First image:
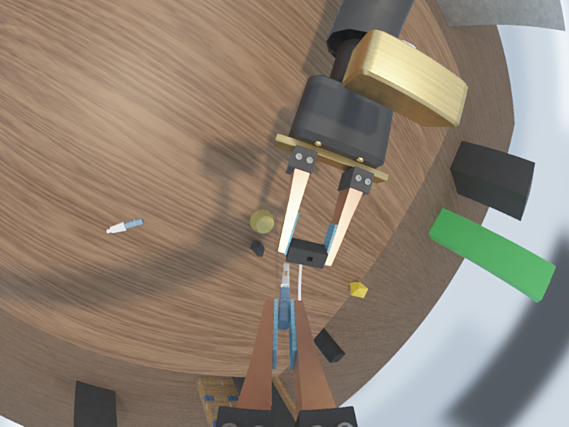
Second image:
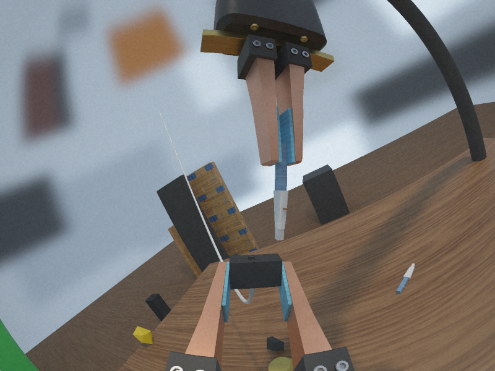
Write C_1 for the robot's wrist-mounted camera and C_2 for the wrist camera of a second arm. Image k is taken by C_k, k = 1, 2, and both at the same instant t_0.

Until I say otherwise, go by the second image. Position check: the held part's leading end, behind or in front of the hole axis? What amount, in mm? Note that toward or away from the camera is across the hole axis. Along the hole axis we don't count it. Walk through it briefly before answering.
The second image: tip at x=279, y=239, hole at x=251, y=258
The first image: tip at x=286, y=265, hole at x=309, y=259
Let g be the gap along the axis, d the offset away from the second image's camera, and s the offset to the right in the second image
s ≈ 15.8 mm
In the second image it looks 10.2 mm out along the axis: 0.94 g + 0.34 d - 0.02 s = 10.2
In the first image it looks -16.3 mm across the axis (right is positive): -0.57 d - 0.82 s = -16.3
Solving: g = 9.1 mm, d = 5.9 mm
=> 5.9 mm behind
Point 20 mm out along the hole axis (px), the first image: x=312, y=275
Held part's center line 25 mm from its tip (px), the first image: x=285, y=288
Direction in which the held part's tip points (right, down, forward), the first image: [0.04, -0.34, 0.94]
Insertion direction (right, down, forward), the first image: [0.00, -0.35, 0.94]
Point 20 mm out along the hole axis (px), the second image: x=250, y=223
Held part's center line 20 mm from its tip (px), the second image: x=280, y=204
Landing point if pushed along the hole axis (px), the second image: x=279, y=254
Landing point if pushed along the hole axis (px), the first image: x=286, y=258
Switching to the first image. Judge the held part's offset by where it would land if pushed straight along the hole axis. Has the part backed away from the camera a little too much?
No
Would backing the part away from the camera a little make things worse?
No
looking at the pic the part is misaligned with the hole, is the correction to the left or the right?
to the right
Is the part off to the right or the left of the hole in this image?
The left
